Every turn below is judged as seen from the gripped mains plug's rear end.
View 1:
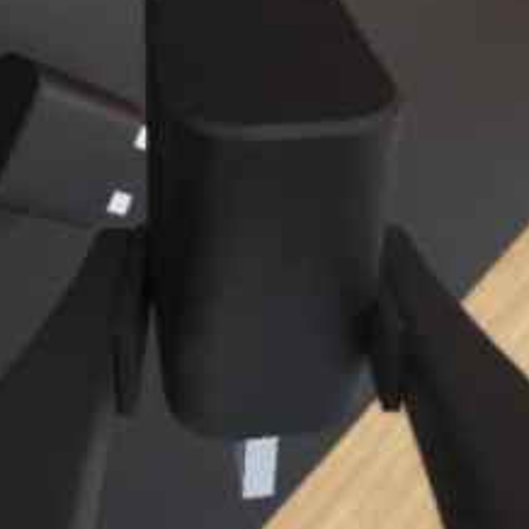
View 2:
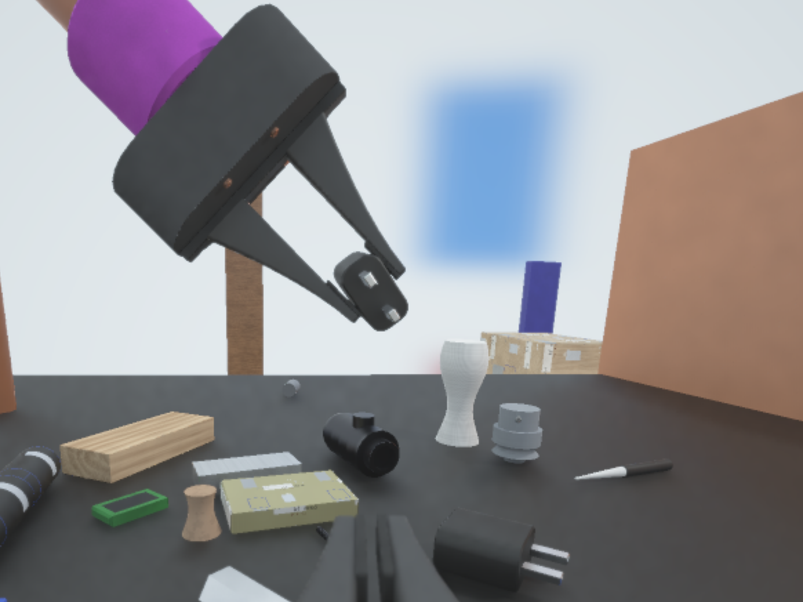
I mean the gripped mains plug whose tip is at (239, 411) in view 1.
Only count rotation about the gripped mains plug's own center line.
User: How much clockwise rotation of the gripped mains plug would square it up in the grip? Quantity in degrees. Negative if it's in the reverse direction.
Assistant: 8
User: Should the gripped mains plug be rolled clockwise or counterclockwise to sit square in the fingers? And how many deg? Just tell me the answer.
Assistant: 8° clockwise
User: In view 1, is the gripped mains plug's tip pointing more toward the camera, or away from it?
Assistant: away
